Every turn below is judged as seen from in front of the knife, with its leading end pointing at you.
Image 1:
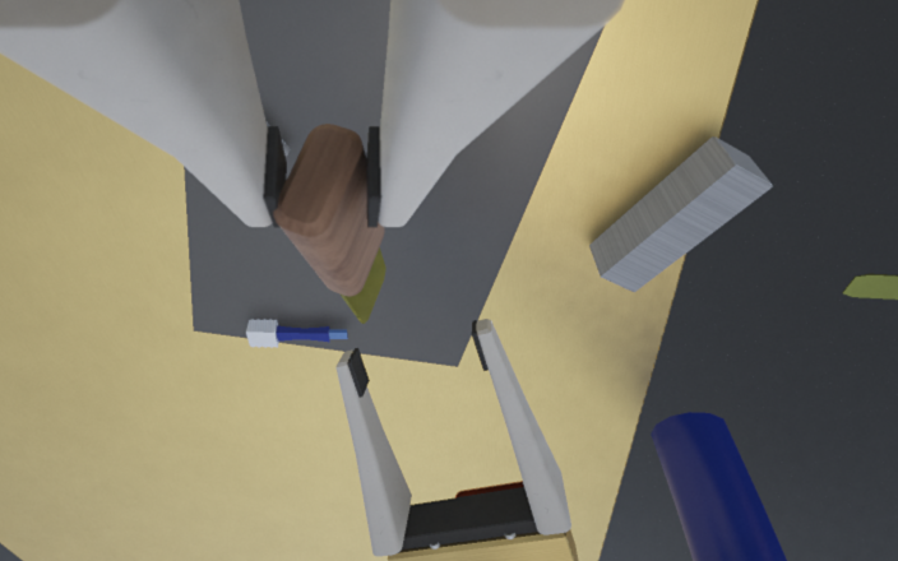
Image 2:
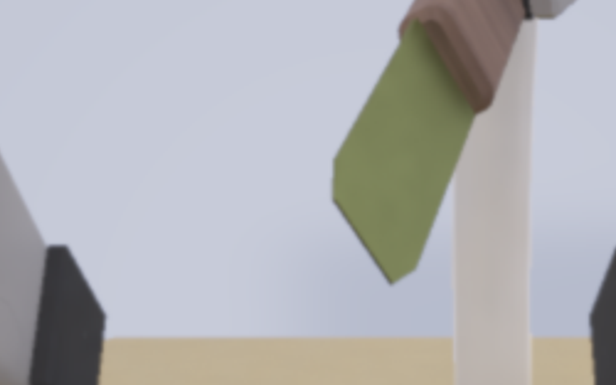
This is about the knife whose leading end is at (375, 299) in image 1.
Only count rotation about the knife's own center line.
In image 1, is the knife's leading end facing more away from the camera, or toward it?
Away
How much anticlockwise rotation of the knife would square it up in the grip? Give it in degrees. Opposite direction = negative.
-23
